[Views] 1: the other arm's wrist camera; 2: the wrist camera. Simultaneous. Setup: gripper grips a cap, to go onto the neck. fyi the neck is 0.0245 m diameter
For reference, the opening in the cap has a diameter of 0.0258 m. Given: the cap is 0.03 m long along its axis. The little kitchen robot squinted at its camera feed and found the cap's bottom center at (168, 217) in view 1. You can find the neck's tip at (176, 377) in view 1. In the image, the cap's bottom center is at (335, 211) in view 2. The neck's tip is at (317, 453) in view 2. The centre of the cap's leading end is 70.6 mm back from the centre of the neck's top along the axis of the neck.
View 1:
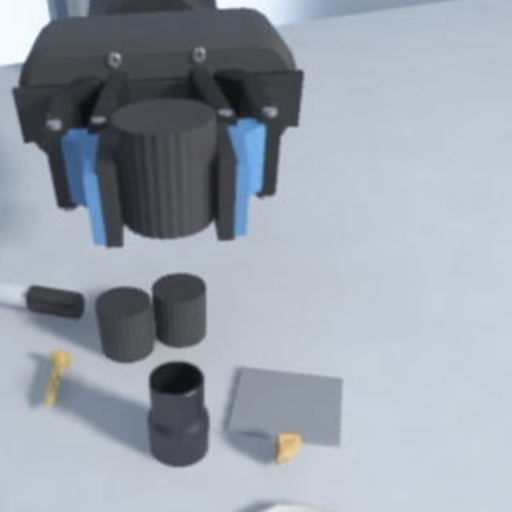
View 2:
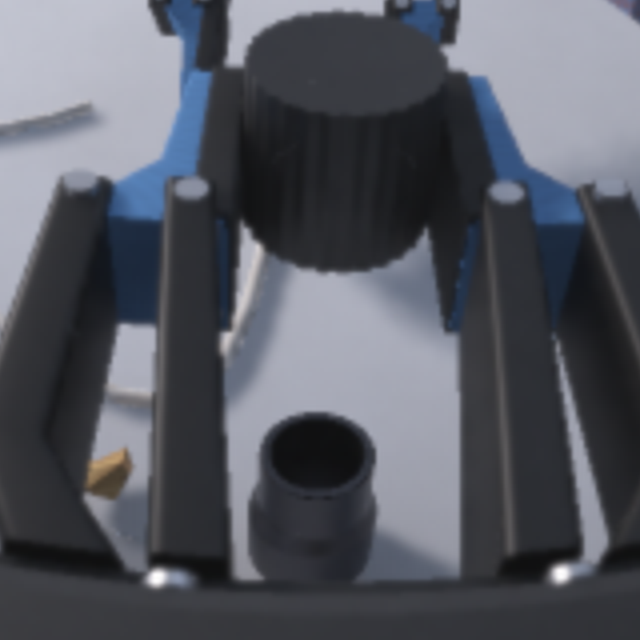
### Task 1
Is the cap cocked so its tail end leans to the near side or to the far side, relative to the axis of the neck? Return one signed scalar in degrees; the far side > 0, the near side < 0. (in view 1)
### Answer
0

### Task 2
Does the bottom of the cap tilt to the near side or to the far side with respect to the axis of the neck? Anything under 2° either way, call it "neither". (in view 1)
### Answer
neither
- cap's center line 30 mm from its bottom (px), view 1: (163, 117)
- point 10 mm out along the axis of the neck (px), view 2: (319, 427)
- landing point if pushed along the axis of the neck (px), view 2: (317, 451)
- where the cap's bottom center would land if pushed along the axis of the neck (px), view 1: (176, 378)
